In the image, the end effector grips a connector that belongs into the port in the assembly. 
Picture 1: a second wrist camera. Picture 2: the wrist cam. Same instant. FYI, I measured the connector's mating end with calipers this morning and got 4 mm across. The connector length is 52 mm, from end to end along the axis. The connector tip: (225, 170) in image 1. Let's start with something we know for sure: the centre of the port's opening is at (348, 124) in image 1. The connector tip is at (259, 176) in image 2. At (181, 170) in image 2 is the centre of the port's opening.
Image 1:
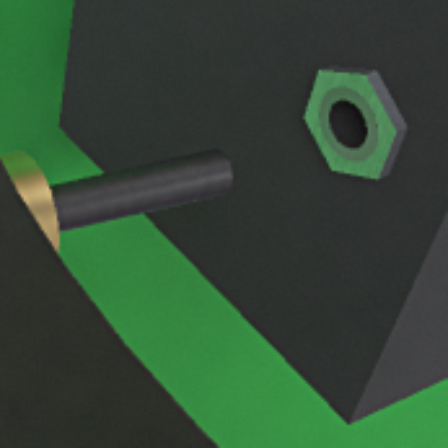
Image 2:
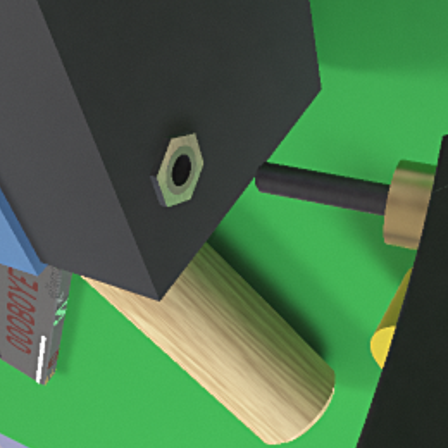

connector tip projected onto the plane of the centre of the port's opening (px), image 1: (333, 126)
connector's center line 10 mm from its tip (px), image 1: (117, 194)
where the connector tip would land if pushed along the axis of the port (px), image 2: (184, 157)
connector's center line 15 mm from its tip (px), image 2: (371, 197)
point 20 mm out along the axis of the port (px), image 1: (151, 203)
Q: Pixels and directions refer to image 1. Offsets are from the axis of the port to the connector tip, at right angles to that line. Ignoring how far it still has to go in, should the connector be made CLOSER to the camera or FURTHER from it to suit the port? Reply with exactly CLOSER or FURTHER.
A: CLOSER
